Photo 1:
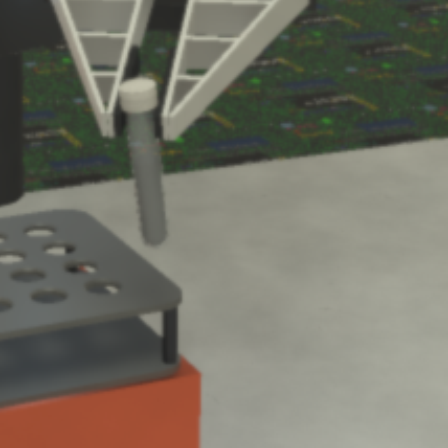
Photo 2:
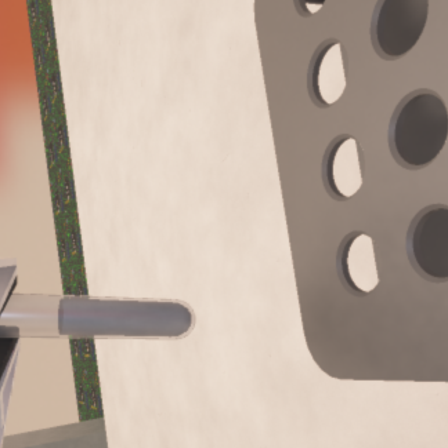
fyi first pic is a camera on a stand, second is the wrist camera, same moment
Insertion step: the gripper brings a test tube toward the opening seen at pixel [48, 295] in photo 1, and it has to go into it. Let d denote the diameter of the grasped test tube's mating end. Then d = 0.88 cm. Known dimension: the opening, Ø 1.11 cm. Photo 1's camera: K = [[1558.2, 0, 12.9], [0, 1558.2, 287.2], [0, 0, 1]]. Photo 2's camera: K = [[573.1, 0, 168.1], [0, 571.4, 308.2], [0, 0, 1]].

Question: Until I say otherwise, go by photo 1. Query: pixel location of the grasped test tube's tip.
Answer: (156, 246)
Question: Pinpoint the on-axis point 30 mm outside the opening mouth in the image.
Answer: (47, 206)
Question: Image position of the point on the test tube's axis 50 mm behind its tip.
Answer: (138, 92)
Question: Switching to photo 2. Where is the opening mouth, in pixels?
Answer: (341, 168)
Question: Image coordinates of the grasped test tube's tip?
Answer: (194, 319)
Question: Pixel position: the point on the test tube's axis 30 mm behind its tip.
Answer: (55, 316)
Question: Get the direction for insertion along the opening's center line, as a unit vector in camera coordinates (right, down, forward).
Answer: [0.92, -0.11, 0.37]
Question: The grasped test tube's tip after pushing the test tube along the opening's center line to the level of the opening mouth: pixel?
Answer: (282, 308)
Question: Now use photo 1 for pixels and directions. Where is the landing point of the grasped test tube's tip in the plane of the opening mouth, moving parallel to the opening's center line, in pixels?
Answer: (155, 315)
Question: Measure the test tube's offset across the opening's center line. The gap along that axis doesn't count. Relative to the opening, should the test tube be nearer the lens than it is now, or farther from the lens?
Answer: Farther
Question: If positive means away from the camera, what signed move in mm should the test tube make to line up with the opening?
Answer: +15.9 mm
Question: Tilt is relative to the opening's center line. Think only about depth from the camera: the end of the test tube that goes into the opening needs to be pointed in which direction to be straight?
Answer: Toward the camera
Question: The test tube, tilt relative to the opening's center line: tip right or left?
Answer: right
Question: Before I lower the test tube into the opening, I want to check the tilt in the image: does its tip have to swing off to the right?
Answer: No
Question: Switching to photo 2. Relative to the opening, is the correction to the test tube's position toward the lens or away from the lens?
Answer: Toward the lens
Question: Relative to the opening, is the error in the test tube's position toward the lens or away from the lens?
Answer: Away from the lens
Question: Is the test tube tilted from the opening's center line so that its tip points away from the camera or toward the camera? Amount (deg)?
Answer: toward, 4 degrees
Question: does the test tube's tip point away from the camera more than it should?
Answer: no
